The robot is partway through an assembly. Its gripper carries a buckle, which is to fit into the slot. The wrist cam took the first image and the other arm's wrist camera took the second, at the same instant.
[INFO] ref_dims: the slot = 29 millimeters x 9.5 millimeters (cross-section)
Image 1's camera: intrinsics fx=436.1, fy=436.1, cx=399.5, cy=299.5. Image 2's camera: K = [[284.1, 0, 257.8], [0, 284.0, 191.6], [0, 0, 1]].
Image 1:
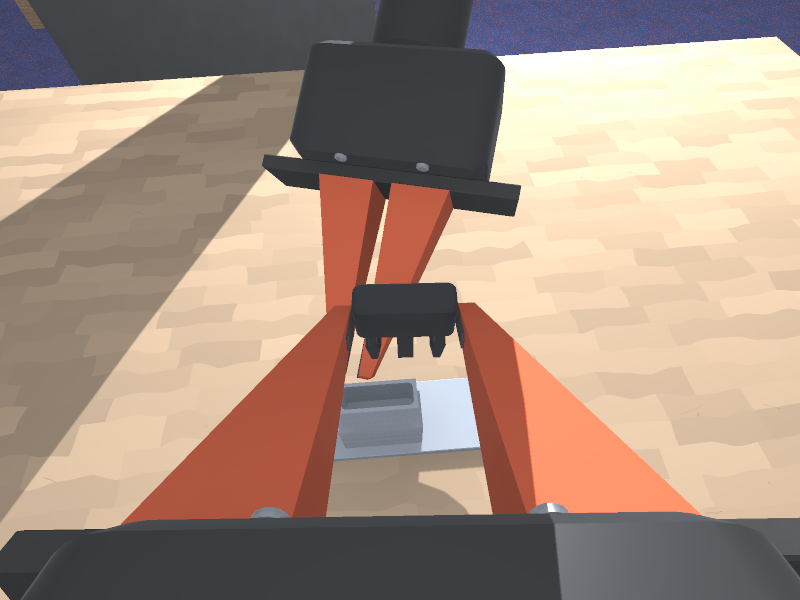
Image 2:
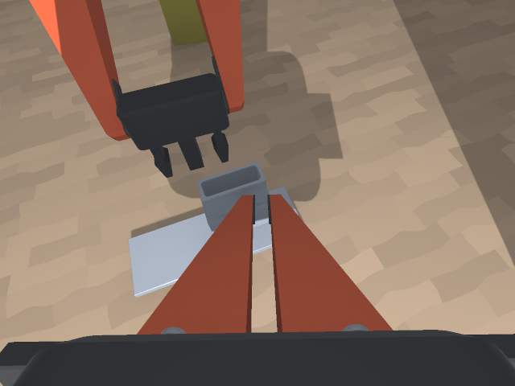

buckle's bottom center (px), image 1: (405, 348)
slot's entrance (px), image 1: (377, 395)
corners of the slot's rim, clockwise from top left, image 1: (341, 387), (412, 382), (414, 404), (341, 410)
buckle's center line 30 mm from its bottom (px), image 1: (404, 301)
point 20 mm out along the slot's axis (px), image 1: (374, 375)
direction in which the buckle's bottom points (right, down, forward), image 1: [0.02, 0.56, 0.83]
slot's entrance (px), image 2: (231, 180)
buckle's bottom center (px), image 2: (196, 162)
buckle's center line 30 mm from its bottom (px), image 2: (171, 100)
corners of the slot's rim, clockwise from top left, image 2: (200, 182), (255, 164), (262, 178), (204, 197)
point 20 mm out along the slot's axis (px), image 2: (224, 154)
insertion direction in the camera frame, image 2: [0.07, 0.54, 0.84]
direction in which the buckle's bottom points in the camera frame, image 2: [0.07, 0.54, 0.84]
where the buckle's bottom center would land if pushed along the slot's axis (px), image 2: (210, 198)
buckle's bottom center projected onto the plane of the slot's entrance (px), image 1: (406, 379)
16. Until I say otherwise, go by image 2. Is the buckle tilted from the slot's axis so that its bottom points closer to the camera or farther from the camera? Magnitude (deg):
0°
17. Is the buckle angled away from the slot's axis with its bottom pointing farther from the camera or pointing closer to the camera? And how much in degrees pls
0°
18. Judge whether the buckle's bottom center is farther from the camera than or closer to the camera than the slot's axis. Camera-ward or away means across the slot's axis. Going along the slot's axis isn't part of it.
closer
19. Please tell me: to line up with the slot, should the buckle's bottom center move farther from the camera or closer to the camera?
farther
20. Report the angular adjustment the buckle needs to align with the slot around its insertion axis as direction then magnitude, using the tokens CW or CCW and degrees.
CCW 3
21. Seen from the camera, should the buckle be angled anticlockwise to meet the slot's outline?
Yes
